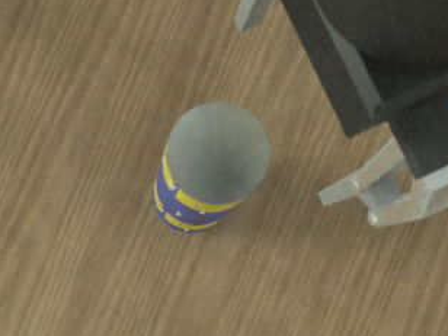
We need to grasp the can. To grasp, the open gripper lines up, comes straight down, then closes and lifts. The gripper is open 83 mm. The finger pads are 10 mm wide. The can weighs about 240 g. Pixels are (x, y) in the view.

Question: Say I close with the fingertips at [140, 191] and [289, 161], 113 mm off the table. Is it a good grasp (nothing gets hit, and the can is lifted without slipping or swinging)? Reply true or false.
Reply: true
